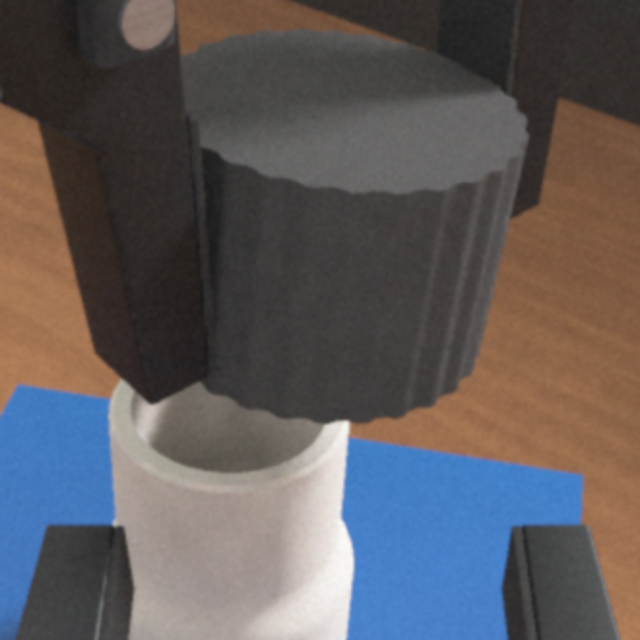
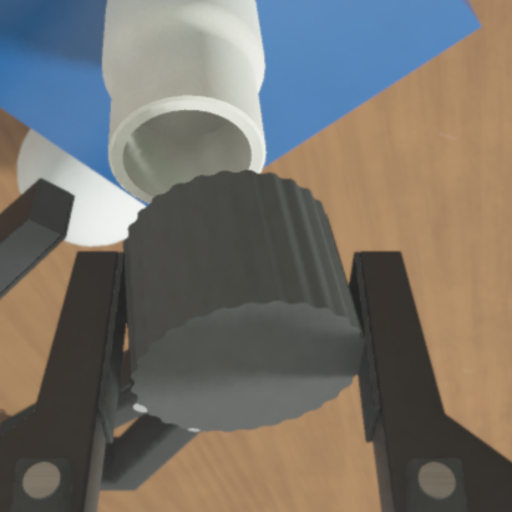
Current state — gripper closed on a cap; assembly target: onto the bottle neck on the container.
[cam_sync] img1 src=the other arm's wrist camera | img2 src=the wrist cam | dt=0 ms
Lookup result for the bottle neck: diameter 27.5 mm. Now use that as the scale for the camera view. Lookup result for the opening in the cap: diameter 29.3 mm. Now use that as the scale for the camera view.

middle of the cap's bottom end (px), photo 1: [316, 321]
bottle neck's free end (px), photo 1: [229, 405]
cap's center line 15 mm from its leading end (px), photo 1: [332, 196]
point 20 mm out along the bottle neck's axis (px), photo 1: [231, 259]
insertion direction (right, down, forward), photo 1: [-0.05, 0.75, 0.66]
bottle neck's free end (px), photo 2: [187, 159]
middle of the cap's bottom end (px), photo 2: [227, 244]
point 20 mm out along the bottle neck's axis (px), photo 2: [191, 247]
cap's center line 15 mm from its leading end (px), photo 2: [240, 317]
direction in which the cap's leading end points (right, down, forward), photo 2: [-0.15, -0.71, 0.69]
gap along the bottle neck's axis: 13.8 mm
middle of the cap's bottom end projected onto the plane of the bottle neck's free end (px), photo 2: [222, 186]
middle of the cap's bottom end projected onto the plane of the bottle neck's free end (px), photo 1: [310, 419]
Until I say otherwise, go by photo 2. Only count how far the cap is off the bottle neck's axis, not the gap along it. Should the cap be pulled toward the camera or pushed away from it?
pulled
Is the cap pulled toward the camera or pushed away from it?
pushed
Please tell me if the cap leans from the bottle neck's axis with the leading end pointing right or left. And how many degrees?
4° left
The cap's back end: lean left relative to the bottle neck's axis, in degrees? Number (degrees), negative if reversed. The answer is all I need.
-4
